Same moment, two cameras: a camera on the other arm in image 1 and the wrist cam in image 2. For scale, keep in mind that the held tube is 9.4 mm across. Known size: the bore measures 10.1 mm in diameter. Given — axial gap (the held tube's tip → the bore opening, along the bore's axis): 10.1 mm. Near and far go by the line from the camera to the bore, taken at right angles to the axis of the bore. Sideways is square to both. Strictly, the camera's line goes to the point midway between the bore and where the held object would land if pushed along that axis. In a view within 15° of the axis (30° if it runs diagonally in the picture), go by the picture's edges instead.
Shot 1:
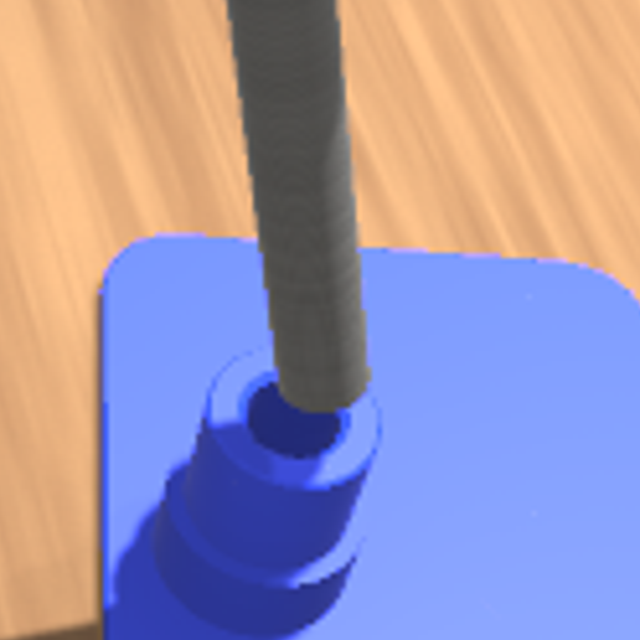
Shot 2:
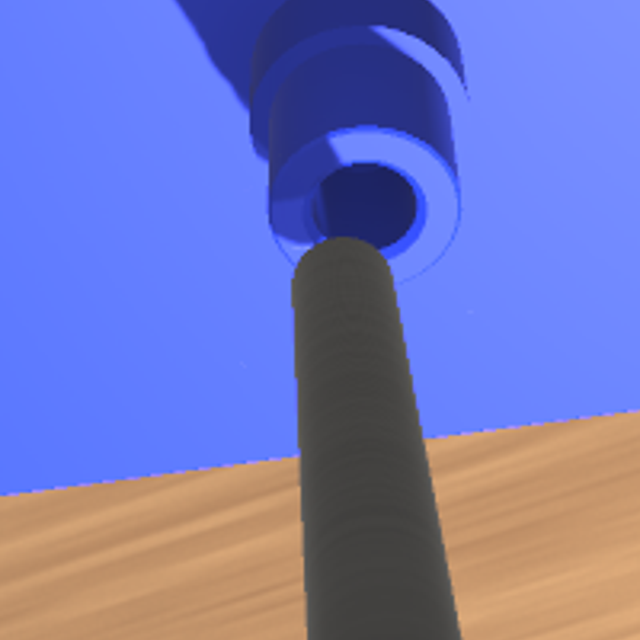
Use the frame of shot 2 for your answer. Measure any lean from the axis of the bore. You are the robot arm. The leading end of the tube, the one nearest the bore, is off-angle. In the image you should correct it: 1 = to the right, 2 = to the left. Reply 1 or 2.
1
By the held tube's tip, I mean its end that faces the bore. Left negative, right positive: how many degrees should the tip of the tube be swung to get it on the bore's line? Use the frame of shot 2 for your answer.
1.7°
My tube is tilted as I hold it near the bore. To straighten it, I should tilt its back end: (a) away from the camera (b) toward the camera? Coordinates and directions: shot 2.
a
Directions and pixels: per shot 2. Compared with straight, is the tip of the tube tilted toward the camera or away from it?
The tip is tilted 14.9° away from the camera.
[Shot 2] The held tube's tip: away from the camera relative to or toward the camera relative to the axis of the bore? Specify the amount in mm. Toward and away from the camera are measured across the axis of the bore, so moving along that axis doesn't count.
1.2 mm away
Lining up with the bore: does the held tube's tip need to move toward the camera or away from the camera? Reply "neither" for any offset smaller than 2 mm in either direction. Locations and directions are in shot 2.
neither
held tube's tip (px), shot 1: (323, 377)
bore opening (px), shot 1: (294, 414)
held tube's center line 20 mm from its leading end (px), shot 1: (308, 245)
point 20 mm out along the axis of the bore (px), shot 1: (331, 298)
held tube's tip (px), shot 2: (342, 285)
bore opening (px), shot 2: (364, 212)
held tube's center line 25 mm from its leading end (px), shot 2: (355, 393)
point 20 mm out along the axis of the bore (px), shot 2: (372, 338)
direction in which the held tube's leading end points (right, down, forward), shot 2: [-0.01, -0.36, 0.93]
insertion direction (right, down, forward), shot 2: [0.00, -0.59, 0.81]
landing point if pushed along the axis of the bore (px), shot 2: (340, 225)
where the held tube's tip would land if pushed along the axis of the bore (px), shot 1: (304, 434)
